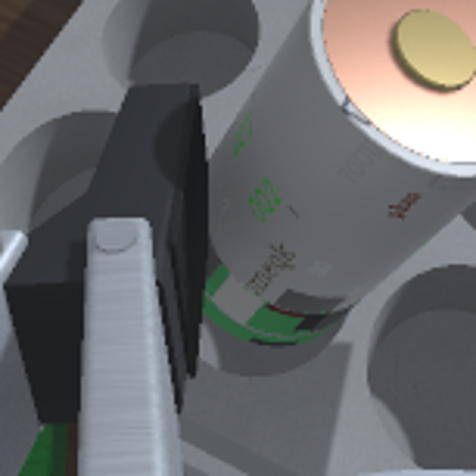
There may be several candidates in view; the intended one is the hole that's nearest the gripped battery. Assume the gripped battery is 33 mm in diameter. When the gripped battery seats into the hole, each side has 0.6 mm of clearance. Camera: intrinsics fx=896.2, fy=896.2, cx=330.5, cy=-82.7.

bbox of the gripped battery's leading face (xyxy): [175, 155, 358, 346]
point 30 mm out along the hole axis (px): (248, 205)
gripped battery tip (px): (269, 244)
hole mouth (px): (261, 273)
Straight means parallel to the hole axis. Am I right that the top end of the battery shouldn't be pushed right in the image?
Yes
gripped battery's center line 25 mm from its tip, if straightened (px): (260, 182)
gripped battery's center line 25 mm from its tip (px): (324, 179)
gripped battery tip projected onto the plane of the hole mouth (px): (273, 269)
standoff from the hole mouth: 11.8 mm
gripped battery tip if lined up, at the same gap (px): (256, 249)
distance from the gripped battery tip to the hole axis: 2.3 mm
